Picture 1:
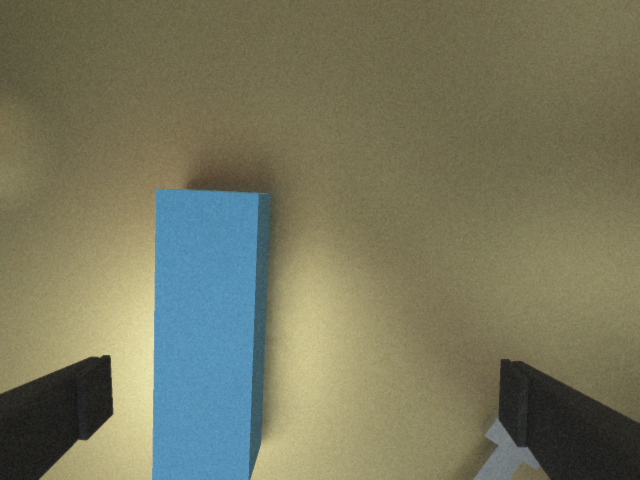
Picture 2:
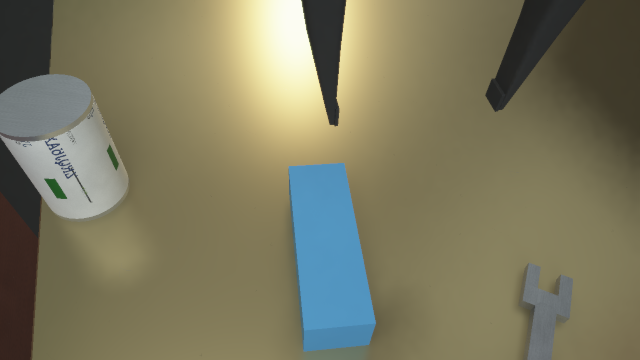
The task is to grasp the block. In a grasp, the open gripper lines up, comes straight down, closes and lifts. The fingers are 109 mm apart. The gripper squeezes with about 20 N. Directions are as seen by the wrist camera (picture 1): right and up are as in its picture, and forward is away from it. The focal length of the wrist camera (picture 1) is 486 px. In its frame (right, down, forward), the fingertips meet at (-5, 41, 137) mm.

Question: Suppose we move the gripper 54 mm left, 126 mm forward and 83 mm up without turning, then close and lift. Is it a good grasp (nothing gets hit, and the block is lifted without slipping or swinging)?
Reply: No.

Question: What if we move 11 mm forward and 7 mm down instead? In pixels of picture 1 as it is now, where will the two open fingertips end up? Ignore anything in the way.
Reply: (129, 395) and (487, 400)

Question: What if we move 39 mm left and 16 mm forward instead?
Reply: (10, 369) and (353, 373)

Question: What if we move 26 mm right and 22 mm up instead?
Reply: (204, 306) and (592, 308)

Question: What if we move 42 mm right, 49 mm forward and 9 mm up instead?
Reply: (274, 322) and (561, 324)
